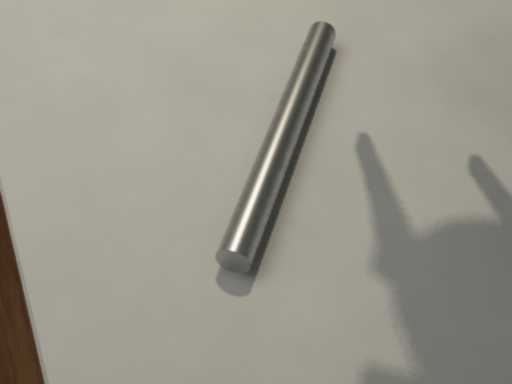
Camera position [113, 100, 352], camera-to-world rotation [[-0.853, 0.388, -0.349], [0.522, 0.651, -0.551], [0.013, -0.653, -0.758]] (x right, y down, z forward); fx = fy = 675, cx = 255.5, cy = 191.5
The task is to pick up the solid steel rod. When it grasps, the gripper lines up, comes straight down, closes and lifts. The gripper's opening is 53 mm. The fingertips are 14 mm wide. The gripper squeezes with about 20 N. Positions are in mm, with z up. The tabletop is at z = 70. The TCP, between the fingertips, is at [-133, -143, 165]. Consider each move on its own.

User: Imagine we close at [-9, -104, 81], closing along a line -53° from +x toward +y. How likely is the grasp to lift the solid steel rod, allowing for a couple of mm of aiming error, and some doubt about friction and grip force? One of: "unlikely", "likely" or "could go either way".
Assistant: could go either way

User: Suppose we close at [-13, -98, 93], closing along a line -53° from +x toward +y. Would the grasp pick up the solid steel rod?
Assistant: No.

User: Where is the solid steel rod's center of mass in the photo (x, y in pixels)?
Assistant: [284, 129]
